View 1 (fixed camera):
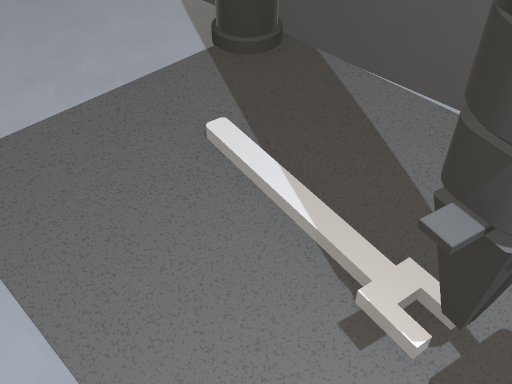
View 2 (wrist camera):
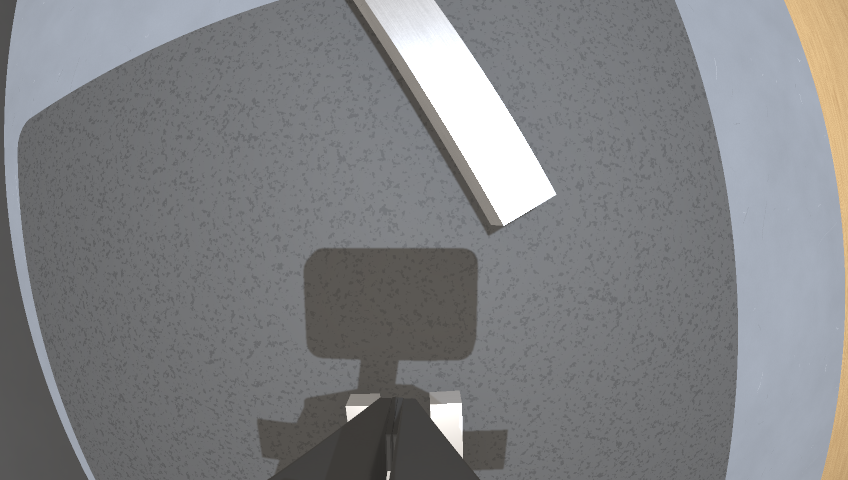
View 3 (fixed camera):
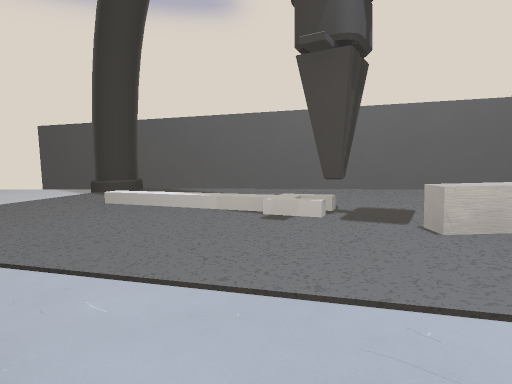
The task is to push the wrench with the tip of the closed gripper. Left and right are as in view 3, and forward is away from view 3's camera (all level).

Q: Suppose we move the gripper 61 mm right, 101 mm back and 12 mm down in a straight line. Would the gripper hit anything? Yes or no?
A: Yes
